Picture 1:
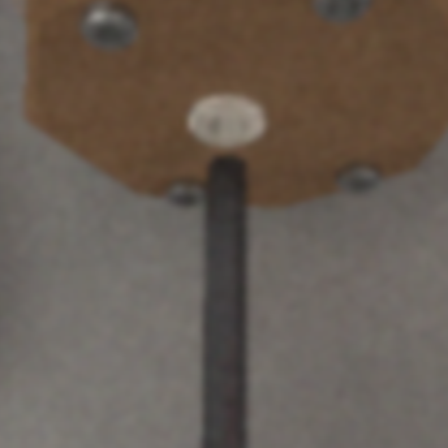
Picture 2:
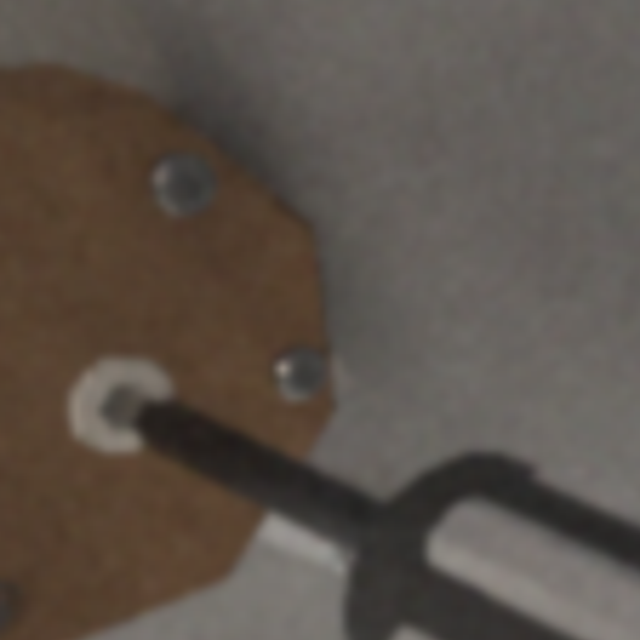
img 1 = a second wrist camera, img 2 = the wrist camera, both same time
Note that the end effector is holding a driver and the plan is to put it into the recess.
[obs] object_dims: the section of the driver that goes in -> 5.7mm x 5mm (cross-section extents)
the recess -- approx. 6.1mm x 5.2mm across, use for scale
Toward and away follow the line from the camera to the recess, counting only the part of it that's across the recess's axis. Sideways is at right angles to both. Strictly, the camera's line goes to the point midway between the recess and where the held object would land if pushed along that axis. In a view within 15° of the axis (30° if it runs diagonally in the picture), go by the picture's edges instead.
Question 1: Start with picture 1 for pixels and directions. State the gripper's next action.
It's lined up and straight, so slide it straight in.
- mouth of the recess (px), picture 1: [227, 127]
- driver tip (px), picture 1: [227, 162]
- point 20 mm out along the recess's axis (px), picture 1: [227, 267]
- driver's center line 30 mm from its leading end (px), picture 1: [224, 380]
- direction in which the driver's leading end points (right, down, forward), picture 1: [0.01, -0.98, 0.19]
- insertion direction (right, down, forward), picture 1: [0.00, -0.98, 0.19]
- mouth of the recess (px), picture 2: [127, 406]
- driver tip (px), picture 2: [156, 421]
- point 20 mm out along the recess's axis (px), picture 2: [244, 464]
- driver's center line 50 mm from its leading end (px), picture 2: [496, 592]
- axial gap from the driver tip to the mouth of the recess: 5.2 mm
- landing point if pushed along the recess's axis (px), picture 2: [127, 407]
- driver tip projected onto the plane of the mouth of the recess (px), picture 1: [227, 126]
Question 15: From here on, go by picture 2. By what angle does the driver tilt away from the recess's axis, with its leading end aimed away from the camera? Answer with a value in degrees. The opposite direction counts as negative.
-1
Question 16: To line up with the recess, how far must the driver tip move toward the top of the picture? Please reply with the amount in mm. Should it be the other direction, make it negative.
0.0
